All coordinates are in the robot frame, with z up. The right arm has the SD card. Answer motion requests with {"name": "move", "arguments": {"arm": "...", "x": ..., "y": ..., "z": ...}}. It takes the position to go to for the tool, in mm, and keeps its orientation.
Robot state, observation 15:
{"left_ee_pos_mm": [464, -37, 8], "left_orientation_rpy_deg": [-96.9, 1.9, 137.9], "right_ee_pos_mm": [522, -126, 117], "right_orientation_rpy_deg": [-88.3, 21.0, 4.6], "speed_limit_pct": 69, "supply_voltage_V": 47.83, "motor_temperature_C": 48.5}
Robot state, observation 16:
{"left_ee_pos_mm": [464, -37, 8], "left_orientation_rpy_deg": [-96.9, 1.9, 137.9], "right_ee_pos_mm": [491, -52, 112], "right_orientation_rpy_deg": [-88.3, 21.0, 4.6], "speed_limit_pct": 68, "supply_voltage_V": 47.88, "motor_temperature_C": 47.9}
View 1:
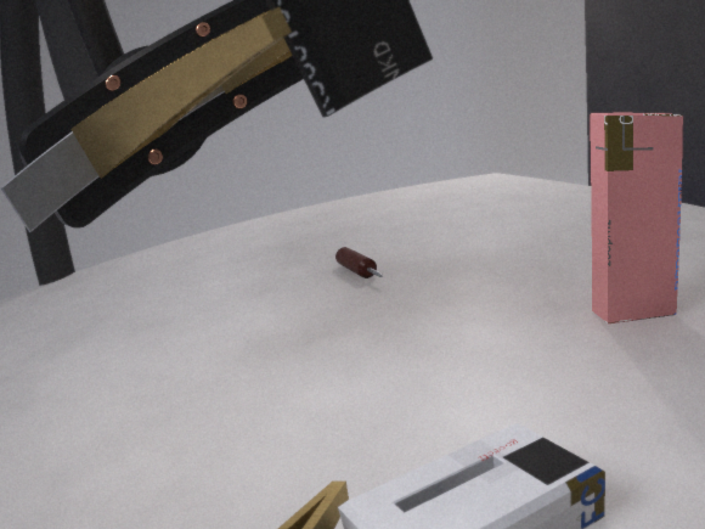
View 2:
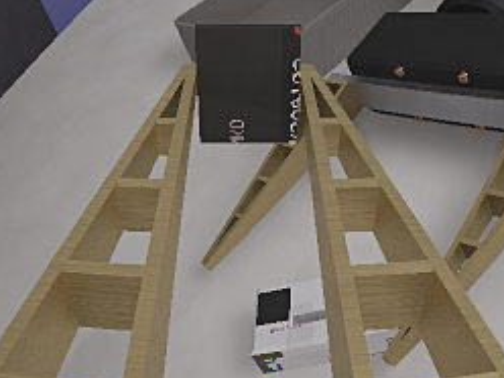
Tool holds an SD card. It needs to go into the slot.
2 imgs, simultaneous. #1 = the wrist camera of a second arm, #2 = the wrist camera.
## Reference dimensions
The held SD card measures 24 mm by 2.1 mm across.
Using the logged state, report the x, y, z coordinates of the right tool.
[491, -52, 112]

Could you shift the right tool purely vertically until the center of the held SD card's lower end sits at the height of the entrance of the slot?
{"name": "move", "arguments": {"arm": "right", "x": 491, "y": -52, "z": 32}}

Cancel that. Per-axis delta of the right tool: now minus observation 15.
[-31, 74, -5]

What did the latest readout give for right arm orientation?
[-88.3, 21.0, 4.6]
